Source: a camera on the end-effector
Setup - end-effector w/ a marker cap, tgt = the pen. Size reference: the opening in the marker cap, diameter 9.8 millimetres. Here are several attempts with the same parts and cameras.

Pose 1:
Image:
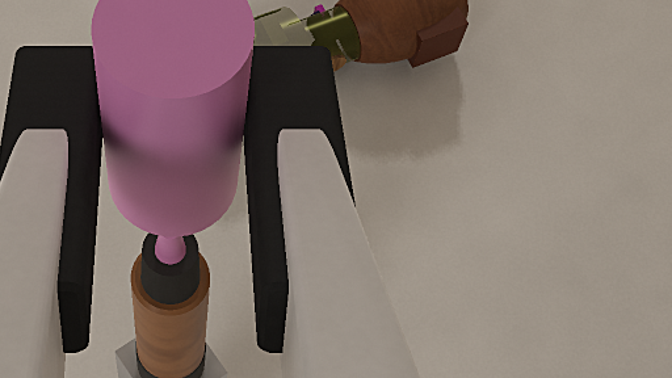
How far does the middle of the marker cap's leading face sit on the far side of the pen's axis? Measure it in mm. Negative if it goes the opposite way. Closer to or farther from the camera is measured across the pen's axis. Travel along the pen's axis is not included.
-5.3
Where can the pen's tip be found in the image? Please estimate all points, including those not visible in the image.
[170, 230]

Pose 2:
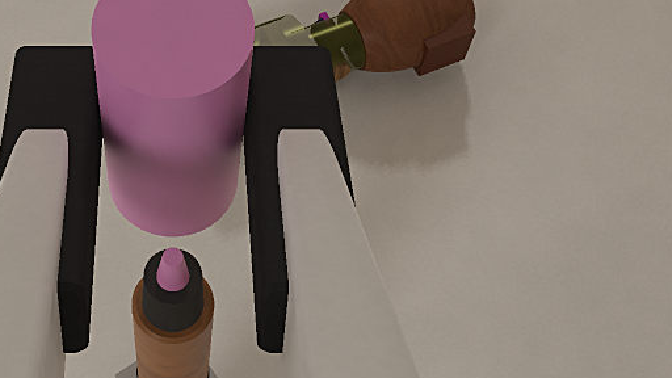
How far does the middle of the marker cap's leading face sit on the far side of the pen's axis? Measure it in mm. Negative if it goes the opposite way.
0.0
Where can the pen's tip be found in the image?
[172, 256]

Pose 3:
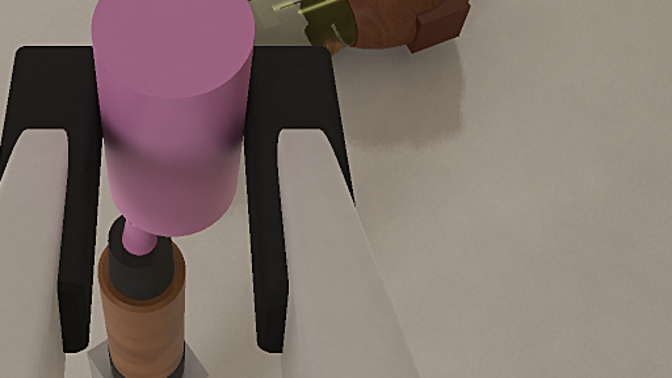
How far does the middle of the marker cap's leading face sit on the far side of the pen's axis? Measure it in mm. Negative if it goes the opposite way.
-0.5
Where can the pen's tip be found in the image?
[138, 216]
